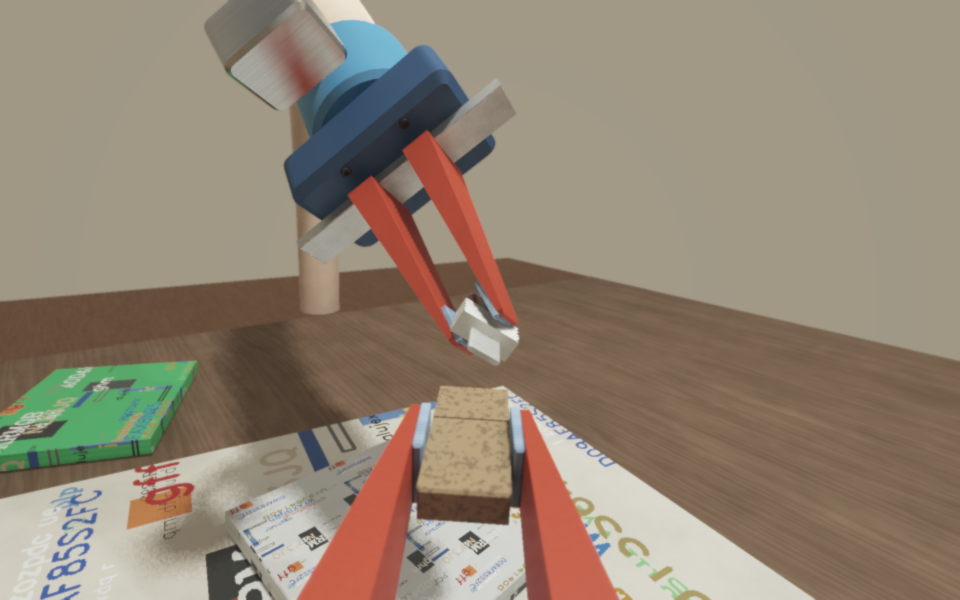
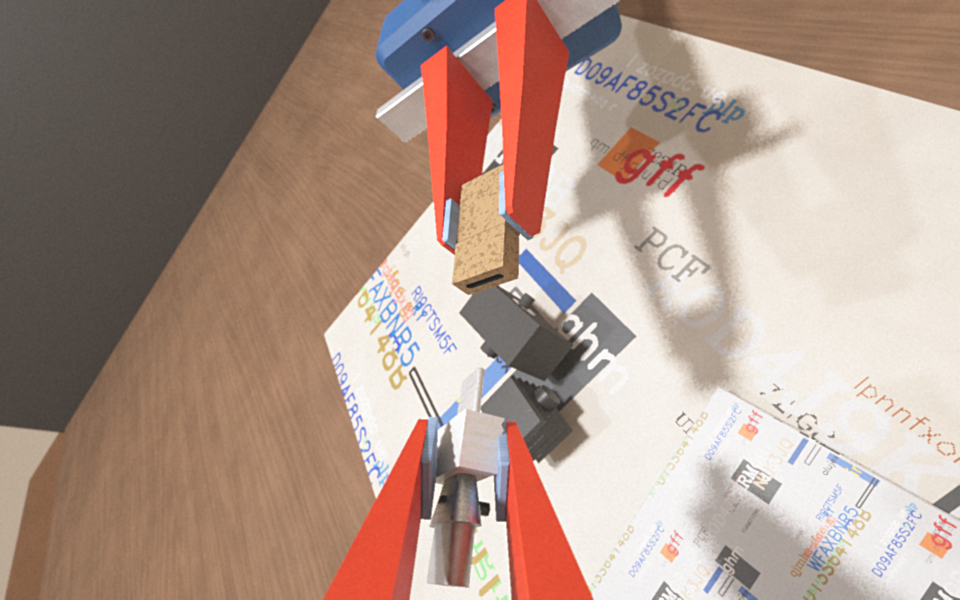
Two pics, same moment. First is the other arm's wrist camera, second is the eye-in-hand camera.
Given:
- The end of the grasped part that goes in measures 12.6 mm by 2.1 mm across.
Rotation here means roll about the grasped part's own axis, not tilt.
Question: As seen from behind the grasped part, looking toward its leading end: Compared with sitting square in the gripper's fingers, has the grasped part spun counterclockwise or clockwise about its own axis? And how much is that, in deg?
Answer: clockwise, 21 degrees
